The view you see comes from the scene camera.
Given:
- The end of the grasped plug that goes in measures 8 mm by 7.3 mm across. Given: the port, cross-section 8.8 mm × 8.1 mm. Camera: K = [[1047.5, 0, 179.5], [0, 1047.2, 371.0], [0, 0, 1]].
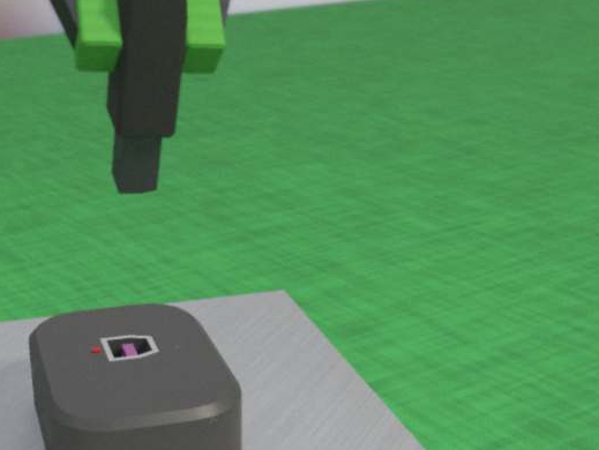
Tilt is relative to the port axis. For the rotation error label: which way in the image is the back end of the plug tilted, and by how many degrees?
Right, 7°
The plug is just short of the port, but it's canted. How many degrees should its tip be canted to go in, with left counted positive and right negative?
-7°
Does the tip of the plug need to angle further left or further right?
Further right
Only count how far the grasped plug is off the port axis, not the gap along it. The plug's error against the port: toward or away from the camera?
Toward
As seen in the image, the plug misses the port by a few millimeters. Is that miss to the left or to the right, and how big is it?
To the right, 2.3 mm
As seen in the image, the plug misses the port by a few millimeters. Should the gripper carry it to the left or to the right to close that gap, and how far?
To the left, 2.3 mm
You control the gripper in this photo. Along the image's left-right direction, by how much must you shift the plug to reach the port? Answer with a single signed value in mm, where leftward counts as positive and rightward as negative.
+2.3 mm
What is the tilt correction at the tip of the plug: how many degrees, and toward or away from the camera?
11° toward the camera
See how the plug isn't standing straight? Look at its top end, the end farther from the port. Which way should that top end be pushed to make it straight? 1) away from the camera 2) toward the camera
1
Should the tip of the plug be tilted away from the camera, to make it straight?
No
